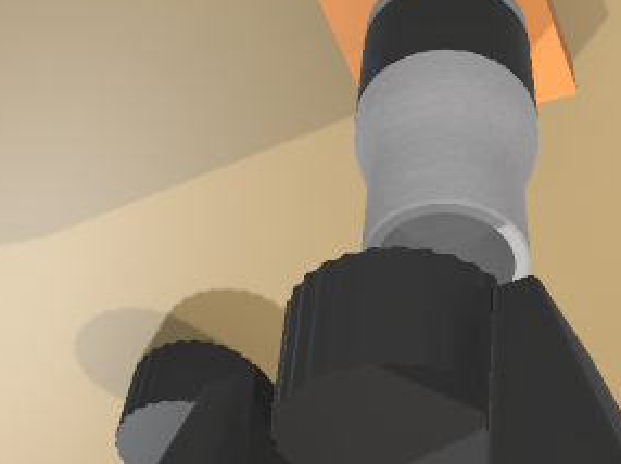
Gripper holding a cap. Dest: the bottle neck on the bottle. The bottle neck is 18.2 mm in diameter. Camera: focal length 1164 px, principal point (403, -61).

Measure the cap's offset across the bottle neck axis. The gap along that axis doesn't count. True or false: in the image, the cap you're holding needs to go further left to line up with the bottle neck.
False
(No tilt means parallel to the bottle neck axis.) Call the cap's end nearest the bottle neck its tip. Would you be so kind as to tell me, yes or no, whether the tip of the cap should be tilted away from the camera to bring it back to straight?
Yes
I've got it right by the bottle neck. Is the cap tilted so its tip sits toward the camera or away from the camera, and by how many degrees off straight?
Tip toward the camera, 7°
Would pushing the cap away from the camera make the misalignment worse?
Yes
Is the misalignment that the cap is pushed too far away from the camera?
Yes
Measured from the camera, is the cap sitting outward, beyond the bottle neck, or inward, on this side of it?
Outward
